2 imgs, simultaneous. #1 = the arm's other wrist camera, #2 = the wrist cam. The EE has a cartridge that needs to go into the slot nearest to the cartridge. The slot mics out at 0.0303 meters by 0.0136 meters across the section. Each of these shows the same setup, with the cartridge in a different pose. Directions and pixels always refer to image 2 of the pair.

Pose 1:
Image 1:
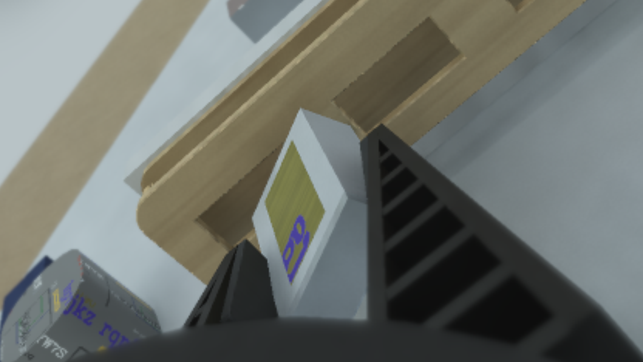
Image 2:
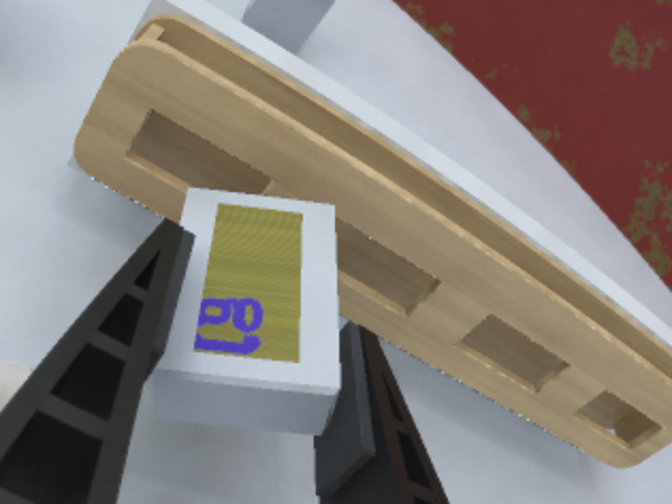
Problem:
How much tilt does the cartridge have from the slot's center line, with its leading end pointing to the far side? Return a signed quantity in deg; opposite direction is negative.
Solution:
-2.0
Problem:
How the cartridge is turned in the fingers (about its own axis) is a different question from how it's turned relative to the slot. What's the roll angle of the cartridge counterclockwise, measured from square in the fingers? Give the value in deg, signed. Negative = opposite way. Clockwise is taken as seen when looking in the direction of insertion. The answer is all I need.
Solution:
24.2
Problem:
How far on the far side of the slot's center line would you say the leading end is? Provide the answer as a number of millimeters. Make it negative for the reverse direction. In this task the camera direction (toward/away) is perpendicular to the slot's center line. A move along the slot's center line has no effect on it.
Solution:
2
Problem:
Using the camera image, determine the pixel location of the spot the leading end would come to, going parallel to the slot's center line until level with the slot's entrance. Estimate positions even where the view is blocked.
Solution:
[263, 197]

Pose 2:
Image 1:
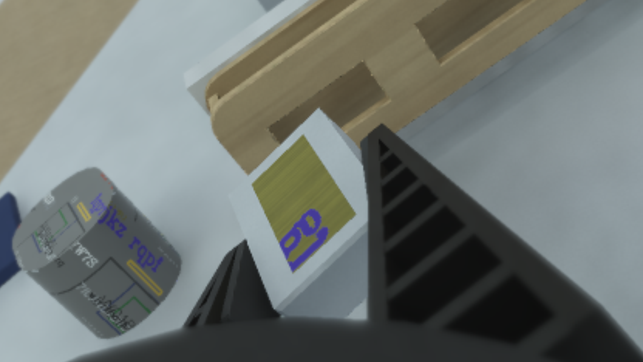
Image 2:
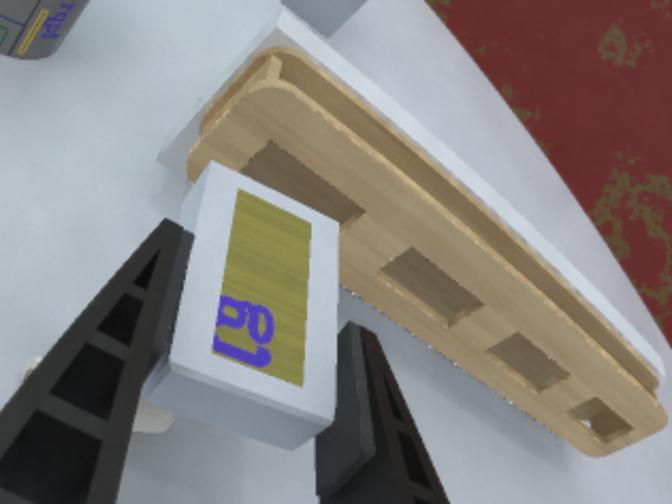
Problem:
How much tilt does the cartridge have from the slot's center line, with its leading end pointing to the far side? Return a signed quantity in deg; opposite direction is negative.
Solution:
-3.4
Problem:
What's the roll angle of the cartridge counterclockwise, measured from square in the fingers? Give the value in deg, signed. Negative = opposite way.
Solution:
-0.3
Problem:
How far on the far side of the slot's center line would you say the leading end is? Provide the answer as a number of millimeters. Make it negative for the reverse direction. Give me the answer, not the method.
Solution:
-12
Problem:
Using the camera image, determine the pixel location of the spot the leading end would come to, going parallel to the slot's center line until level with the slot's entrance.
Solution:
[273, 148]

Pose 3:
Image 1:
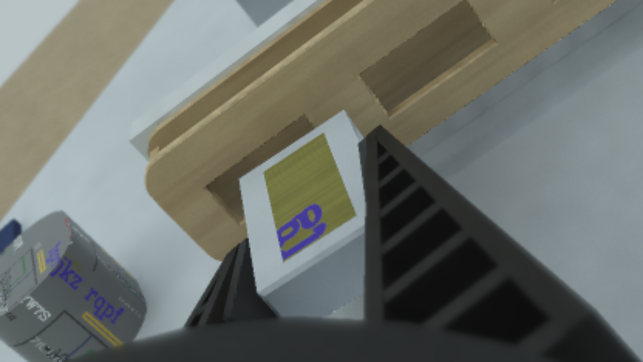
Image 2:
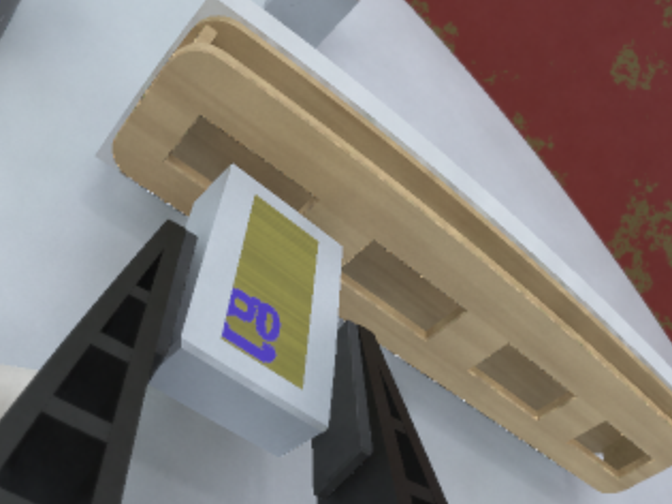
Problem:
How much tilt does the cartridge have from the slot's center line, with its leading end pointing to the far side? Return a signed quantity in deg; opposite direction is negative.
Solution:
-1.0
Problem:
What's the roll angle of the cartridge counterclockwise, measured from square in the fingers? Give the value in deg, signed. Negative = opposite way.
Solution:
-8.7
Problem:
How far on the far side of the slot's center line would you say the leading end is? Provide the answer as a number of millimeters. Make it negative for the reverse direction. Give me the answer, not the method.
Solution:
4
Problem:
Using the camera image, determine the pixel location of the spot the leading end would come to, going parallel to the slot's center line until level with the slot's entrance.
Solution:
[273, 205]
